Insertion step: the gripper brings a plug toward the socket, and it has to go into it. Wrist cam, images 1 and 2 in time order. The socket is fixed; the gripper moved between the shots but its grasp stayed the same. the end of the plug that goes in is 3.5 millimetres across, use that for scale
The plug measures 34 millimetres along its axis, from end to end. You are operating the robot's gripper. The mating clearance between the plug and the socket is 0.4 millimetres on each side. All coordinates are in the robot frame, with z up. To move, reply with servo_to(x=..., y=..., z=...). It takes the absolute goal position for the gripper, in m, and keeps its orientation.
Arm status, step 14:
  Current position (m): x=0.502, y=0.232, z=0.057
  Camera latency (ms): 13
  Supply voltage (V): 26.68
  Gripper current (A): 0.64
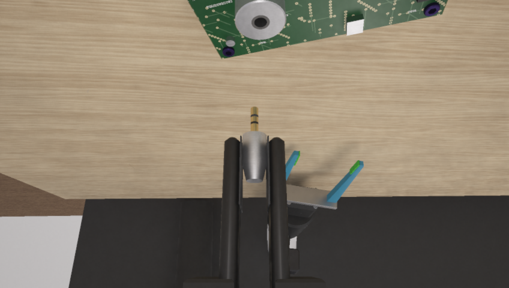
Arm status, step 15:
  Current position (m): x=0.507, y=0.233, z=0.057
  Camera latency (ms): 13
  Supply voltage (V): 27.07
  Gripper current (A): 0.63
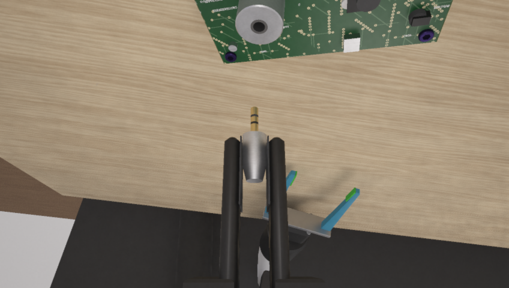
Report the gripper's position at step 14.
x=0.502, y=0.232, z=0.057

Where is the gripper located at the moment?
x=0.507, y=0.233, z=0.057

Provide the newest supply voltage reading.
27.07 V

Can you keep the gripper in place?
servo_to(x=0.507, y=0.233, z=0.057)
